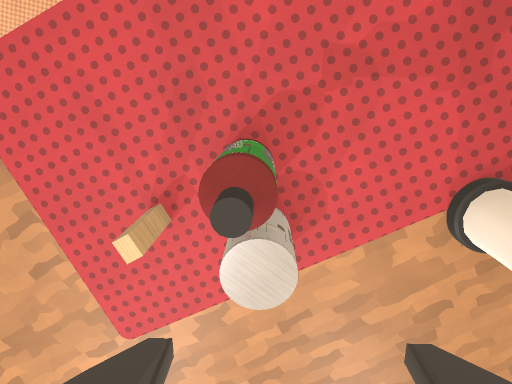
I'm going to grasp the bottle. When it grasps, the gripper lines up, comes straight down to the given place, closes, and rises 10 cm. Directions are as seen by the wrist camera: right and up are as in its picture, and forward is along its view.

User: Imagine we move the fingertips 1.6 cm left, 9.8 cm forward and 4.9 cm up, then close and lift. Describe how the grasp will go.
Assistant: It's held firmly, and lifts cleanly.

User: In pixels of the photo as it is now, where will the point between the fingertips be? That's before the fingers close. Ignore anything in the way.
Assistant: [251, 214]

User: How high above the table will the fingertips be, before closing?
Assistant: 16.7 cm

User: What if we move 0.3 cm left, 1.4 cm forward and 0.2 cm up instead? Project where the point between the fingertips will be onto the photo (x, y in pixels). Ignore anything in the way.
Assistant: [277, 330]

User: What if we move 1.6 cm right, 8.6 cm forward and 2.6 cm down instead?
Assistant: [300, 326]
